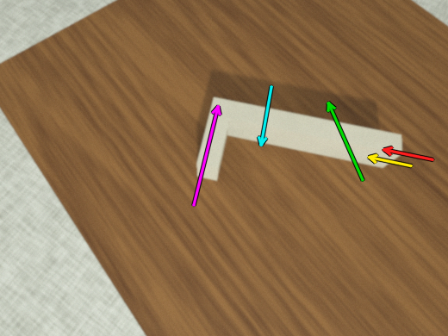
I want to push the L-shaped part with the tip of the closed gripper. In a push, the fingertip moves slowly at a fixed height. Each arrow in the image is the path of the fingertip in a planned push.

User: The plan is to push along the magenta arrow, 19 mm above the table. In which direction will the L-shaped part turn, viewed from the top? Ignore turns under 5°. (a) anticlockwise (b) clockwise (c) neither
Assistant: b
